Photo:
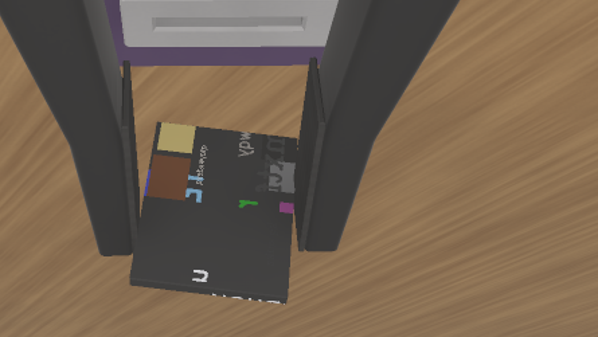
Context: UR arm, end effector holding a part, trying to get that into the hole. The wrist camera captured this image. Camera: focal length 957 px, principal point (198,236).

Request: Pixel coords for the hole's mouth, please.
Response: (229,24)
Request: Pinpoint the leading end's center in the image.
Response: (226,133)
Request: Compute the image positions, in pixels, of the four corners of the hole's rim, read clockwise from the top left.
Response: (155,19), (303,18), (301,29), (155,29)
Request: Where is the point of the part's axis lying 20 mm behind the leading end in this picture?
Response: (215,227)
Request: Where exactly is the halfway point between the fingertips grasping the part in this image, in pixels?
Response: (217,221)
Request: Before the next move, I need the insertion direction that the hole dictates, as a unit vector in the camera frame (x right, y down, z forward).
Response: [-0.01, -0.93, 0.37]
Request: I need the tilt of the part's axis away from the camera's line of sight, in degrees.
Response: 48.5
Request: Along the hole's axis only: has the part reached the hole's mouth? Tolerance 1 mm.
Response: No
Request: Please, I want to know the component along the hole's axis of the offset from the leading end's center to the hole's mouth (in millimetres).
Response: 17
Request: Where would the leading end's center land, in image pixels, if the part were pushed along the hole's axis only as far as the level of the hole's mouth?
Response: (225,49)
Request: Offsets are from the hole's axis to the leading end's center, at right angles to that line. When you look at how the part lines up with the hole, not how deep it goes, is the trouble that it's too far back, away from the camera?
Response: Yes
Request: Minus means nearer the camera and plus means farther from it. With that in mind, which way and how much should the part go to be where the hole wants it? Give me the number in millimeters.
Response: -7 mm
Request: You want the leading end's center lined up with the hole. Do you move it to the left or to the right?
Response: Right
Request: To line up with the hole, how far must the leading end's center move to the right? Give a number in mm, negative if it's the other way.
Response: 1
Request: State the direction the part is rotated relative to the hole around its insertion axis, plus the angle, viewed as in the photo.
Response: clockwise, 2.3°
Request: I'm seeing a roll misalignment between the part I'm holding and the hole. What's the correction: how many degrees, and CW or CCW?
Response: 2.3° CCW
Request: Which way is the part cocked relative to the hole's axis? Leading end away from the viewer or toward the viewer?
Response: Away
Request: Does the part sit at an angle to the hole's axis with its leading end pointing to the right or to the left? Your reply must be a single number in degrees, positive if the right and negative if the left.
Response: 6.0
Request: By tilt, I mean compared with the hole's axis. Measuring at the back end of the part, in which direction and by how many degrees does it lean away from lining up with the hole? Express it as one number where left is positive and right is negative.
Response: +6.0°
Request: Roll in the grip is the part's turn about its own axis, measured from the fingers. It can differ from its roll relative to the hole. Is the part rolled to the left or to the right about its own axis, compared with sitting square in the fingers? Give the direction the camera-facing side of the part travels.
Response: Right
